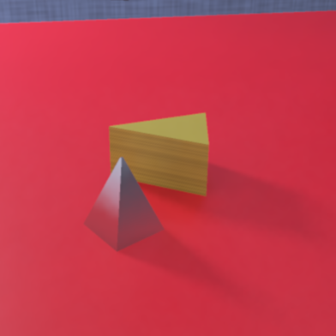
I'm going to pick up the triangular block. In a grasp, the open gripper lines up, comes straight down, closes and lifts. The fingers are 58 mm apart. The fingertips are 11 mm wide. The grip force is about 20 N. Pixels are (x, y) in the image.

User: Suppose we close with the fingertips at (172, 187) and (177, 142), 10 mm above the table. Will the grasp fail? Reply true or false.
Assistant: false
